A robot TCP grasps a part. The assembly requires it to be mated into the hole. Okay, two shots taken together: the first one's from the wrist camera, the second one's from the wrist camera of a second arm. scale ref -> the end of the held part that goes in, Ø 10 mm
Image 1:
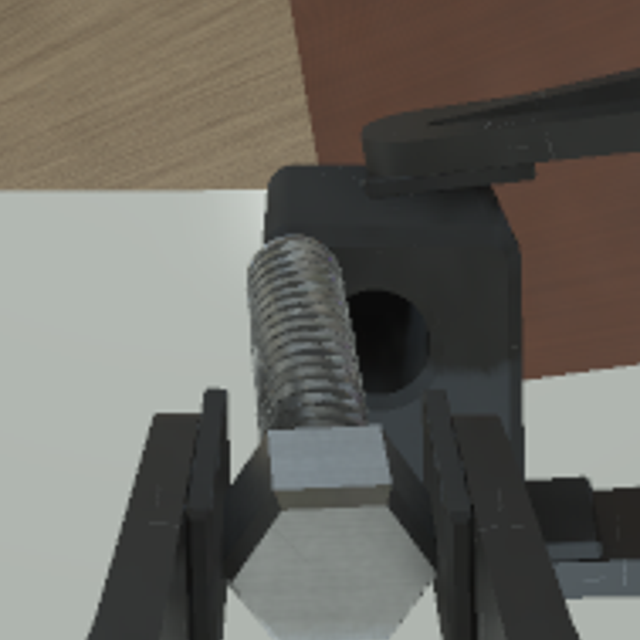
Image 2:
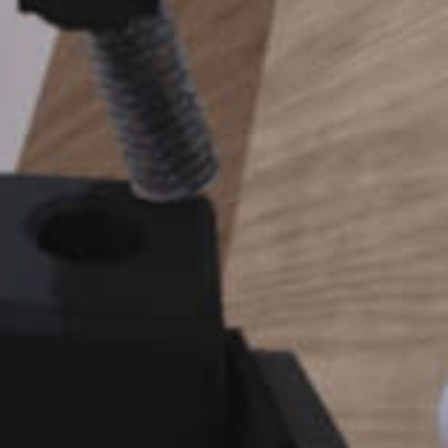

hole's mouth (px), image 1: (377, 347)
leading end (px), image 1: (292, 272)
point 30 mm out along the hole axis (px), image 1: (398, 512)
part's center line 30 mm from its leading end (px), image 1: (324, 508)
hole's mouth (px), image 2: (91, 226)
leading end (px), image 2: (176, 177)
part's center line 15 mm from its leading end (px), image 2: (135, 51)
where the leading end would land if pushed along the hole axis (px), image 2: (177, 189)
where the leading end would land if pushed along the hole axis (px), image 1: (292, 267)

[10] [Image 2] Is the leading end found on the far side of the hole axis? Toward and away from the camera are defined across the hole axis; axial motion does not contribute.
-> yes

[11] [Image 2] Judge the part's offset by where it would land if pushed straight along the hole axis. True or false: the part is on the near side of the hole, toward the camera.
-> False

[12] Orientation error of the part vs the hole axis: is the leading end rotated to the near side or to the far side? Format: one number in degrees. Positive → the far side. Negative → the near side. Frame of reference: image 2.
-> 5

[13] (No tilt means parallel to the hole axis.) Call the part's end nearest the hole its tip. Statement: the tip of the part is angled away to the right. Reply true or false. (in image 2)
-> true

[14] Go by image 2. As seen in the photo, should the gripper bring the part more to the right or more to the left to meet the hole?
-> It should bring it more to the left.

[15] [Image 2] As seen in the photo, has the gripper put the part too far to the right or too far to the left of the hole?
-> It has put it too far to the right.
